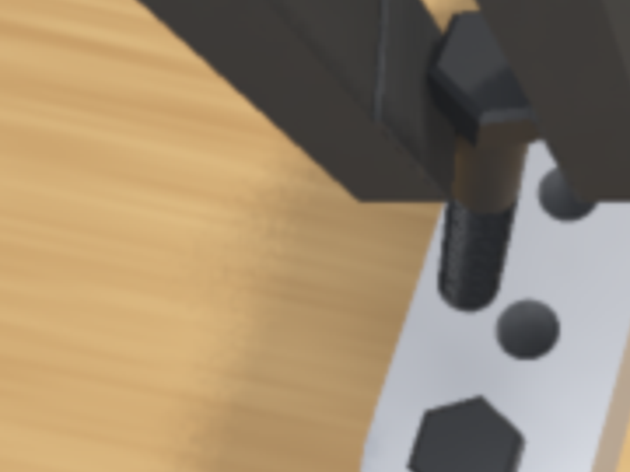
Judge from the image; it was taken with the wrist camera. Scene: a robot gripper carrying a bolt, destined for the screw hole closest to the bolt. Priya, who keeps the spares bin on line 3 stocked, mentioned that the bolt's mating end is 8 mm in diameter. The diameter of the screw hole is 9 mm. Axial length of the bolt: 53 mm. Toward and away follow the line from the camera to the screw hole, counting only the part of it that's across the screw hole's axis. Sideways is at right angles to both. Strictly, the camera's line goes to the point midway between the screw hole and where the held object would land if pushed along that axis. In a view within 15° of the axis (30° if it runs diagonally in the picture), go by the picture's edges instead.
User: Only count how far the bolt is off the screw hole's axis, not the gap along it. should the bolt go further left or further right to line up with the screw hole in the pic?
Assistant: further right
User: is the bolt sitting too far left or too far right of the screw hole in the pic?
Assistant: too far left
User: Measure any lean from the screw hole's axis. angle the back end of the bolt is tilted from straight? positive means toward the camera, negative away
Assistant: -2°
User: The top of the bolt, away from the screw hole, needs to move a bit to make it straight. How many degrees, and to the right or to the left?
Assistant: 13° to the left
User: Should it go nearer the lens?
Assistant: Yes
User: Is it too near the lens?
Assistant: No
